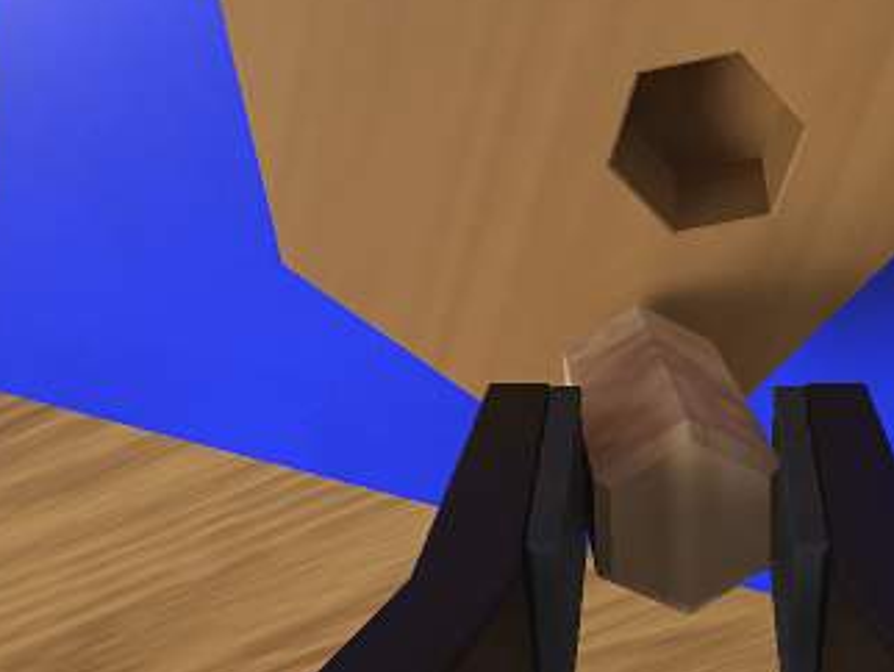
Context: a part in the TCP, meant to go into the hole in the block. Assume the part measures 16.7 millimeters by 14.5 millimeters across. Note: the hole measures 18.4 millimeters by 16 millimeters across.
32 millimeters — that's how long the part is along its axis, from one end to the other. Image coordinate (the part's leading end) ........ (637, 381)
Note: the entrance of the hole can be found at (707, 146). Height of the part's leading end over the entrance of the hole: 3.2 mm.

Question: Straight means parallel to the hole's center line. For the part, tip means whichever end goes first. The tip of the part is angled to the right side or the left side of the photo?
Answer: It is angled to the left side.
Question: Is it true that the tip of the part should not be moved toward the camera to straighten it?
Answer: No
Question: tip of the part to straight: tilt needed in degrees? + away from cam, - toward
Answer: -9.9°
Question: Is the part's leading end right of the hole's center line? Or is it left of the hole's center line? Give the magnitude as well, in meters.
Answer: left, 0.0064 m
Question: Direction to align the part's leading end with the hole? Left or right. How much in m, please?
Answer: right, 0.0064 m
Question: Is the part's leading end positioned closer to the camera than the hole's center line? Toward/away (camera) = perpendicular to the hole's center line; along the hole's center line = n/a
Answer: no
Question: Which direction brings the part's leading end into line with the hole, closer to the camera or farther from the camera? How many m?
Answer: closer, 0.0233 m
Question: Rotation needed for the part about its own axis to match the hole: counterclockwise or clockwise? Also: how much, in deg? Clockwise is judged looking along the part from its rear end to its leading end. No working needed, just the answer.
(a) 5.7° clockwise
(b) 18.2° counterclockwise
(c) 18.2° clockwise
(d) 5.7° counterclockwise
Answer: c
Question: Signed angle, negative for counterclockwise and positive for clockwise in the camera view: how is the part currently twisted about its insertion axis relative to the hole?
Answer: -18.2°
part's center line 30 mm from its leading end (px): (687, 515)
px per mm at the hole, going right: 10.8
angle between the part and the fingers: 13.3°
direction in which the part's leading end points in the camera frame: [-0.16, -0.31, 0.94]
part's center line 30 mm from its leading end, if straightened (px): (627, 573)
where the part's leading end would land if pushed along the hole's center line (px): (638, 365)
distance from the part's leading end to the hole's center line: 0.0242 m
